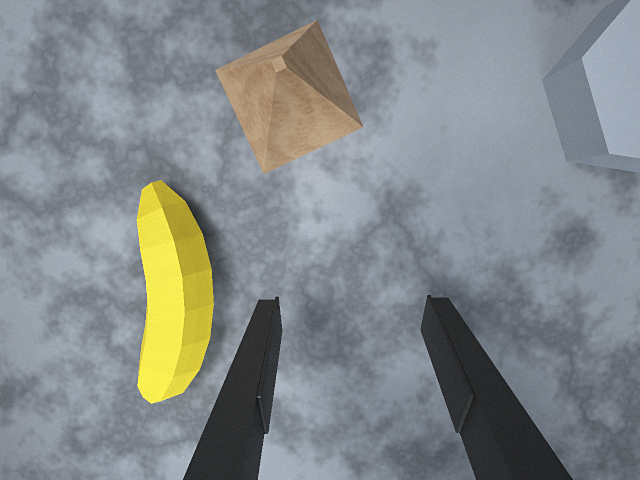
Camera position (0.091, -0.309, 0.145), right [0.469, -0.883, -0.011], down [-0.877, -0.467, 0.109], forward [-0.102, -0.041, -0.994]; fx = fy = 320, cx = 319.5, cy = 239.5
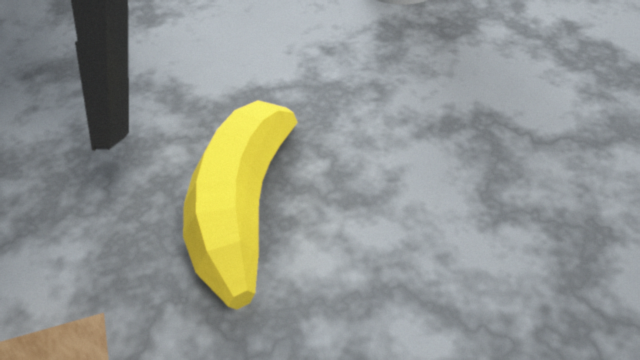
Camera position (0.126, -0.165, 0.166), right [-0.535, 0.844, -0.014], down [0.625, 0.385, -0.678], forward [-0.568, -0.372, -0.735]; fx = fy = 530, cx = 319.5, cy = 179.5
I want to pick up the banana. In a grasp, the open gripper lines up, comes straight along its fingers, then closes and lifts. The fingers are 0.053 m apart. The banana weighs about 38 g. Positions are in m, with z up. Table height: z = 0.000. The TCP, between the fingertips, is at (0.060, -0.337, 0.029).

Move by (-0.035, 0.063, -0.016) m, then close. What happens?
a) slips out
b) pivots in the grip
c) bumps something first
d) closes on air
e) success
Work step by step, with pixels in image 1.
Open fingertips: (117, 304) and (241, 303)
Their height above the table: 0.013 m
Way in: clear.
The fingers overlap it by 0.017 m from their tips.
Width at the pads: 0.029 m
Once gripped, the pads press on it about 10° from head-on.
Weight: about 38 g
Center of mass: (173, 300)
The pads can hold that.
Answer: e

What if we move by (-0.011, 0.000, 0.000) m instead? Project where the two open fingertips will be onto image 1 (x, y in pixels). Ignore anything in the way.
(267, 339) and (408, 338)

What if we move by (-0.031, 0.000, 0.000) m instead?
(243, 384) and (382, 383)
